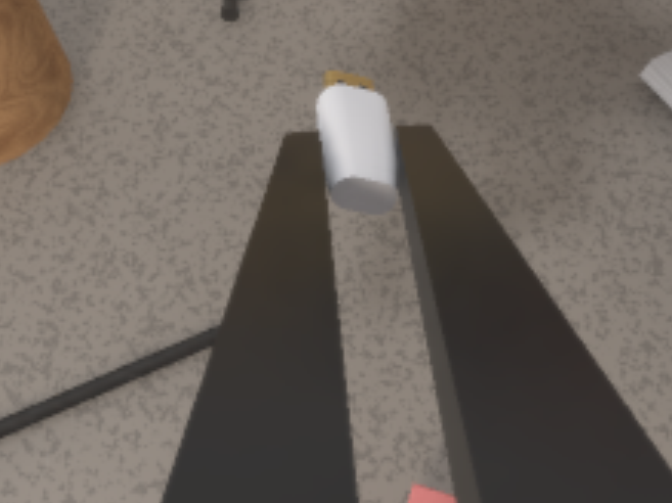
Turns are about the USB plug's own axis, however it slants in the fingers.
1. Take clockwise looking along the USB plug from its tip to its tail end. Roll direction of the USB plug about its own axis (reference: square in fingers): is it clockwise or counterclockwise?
Counterclockwise
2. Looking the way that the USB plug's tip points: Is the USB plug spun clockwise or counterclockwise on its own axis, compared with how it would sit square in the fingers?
Clockwise
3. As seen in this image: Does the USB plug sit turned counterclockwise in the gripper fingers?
No
